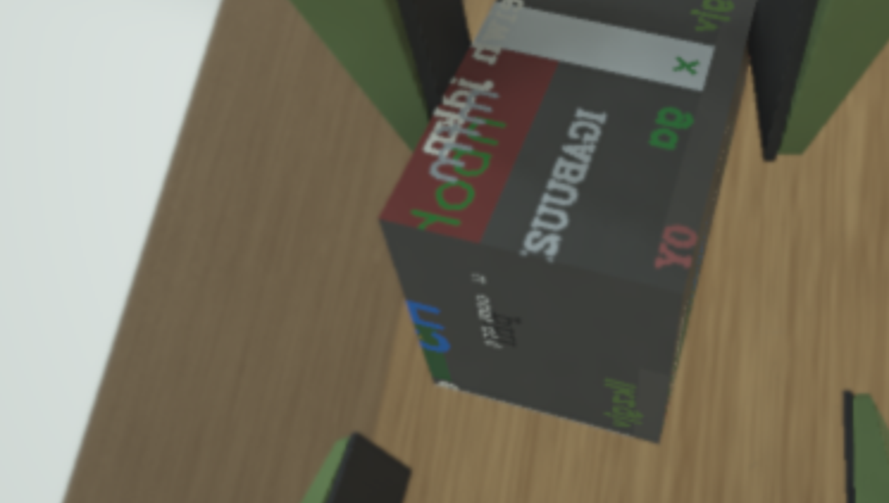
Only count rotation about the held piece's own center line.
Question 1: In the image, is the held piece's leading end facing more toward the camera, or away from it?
Away

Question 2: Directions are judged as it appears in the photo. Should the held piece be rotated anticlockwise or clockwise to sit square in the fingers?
Anticlockwise
